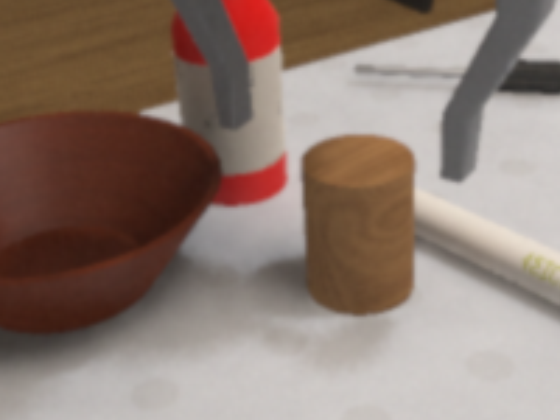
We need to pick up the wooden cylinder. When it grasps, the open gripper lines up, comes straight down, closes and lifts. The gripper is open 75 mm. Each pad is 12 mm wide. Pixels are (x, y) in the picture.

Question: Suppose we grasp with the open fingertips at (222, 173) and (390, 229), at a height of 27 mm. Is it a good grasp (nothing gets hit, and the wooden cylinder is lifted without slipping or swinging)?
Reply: No.
